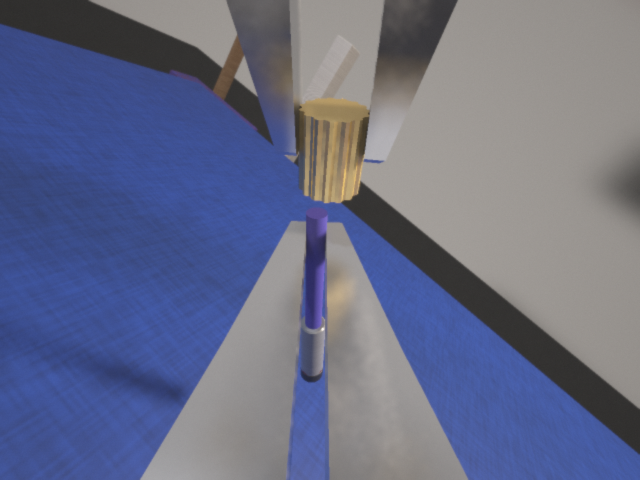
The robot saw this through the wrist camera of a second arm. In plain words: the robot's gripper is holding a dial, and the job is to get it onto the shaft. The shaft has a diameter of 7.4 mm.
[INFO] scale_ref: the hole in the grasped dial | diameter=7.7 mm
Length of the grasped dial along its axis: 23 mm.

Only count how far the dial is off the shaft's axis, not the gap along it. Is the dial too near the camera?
Yes
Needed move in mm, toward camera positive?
-2.6 mm
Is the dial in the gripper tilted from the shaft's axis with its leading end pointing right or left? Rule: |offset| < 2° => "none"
none
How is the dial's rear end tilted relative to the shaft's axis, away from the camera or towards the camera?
Towards
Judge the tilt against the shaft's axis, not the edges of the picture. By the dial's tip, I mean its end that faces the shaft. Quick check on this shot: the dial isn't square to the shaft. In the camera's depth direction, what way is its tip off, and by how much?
Away from the camera, 4°
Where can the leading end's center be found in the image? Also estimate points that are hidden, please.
[328, 186]
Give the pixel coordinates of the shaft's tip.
[316, 213]
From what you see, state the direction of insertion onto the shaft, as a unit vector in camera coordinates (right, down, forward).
[-0.03, 0.80, 0.60]
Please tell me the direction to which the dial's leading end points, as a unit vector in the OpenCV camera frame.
[-0.05, 0.75, 0.66]
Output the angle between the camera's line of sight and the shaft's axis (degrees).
58°
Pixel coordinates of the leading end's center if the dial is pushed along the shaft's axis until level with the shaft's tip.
[326, 217]
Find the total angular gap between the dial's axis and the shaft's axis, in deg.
4°
